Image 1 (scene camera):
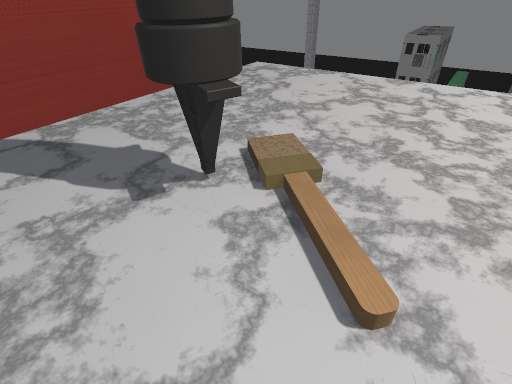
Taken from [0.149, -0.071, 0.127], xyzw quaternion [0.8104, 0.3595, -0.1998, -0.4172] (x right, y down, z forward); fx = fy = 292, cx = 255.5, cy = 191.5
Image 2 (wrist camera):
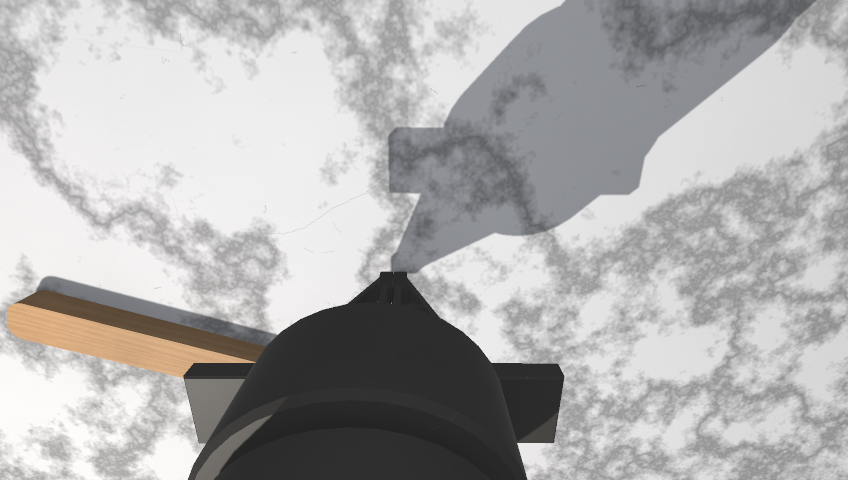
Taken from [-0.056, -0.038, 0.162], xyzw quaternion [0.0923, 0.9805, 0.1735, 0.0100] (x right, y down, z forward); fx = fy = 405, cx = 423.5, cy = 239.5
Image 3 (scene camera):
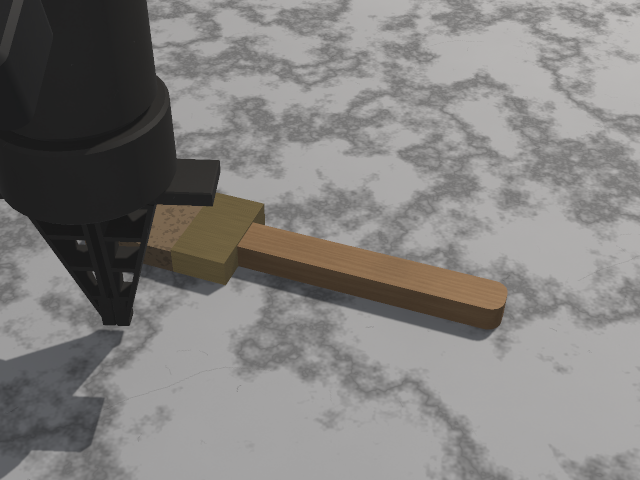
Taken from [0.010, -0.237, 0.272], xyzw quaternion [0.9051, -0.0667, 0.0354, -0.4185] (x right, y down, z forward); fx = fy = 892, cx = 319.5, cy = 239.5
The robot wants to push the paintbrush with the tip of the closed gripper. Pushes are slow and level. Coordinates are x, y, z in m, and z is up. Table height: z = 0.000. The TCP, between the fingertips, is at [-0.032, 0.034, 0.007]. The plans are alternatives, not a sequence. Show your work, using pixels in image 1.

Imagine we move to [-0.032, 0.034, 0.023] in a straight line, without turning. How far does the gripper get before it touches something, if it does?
Path of the gripper's tip: [208, 170] to [206, 153]
Height above the table: 0.007 m to 0.023 m
Nothing is in the way.
Answer: All the way

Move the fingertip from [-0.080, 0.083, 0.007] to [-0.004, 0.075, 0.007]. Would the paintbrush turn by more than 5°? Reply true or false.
Center of mass: [296, 182]
Path: [222, 135] to [268, 164]
Looking along the push, its line passes 0.002 m right of the center of mass.
The fingertip meets that side 68° from head-on, so it slides along it, and the force ends up left of the center of mass.
That turns it clockwise.
Answer: true
